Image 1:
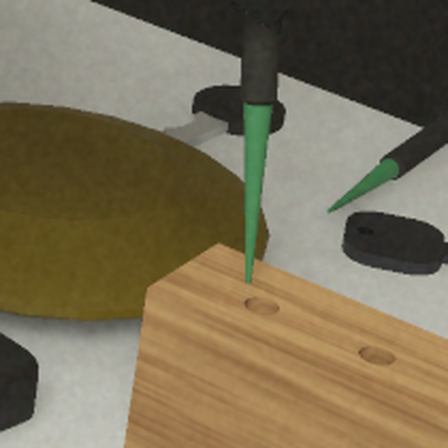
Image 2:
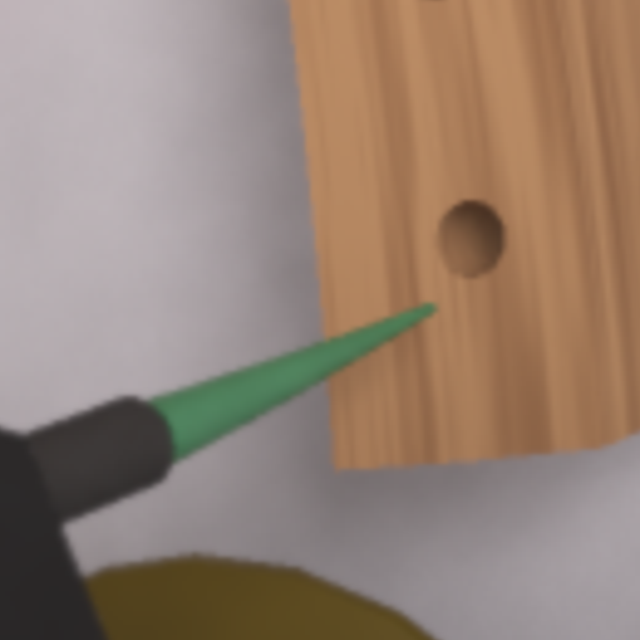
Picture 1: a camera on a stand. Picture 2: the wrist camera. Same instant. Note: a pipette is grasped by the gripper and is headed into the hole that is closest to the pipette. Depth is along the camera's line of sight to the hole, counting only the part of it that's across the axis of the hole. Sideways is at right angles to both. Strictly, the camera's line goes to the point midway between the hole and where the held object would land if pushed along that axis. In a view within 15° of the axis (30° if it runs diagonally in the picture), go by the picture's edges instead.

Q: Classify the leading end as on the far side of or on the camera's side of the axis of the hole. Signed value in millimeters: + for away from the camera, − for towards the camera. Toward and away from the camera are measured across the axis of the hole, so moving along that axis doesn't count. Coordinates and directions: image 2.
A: 3.5
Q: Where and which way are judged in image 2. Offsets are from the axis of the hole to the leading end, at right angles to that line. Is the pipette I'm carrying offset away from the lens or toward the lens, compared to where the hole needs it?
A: It's offset away from the lens.
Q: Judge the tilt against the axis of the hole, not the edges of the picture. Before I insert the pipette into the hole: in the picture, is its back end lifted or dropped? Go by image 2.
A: Dropped
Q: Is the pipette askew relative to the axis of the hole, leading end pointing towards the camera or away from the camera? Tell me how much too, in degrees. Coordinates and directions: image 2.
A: Towards, 6.6°
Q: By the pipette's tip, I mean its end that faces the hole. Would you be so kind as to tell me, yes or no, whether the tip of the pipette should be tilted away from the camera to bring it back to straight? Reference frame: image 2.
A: Yes
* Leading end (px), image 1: [248, 282]
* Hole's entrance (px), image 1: [261, 306]
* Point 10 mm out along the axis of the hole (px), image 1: [270, 255]
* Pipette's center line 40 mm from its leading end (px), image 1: [260, 61]
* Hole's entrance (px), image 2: [470, 239]
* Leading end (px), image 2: [431, 307]
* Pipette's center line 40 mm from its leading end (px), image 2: [65, 470]
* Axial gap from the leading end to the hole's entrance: 1.3 mm
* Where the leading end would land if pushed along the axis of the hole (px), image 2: [439, 306]
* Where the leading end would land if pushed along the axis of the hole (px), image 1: [247, 289]
